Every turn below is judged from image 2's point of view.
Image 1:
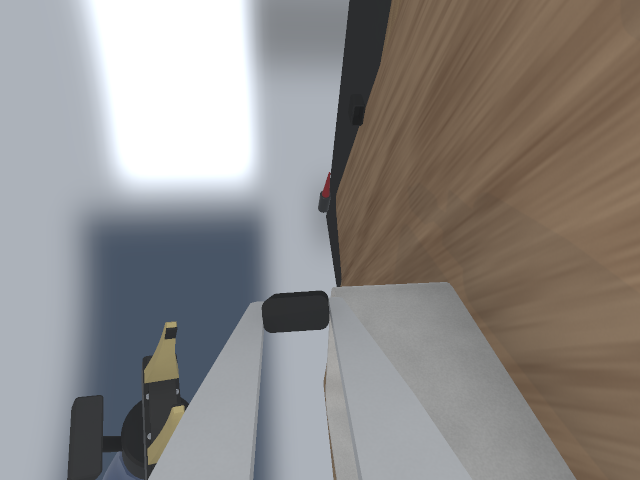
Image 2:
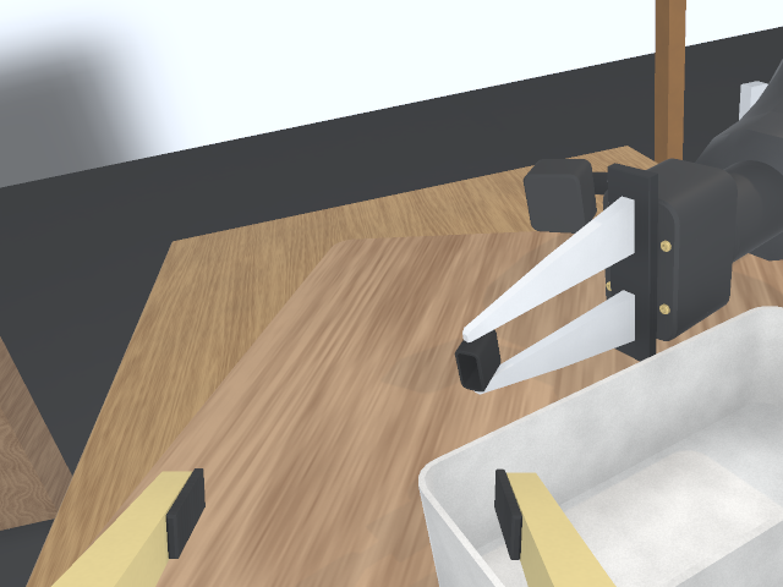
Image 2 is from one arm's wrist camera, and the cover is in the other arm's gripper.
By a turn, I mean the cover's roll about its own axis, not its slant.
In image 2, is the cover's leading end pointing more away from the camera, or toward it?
Toward
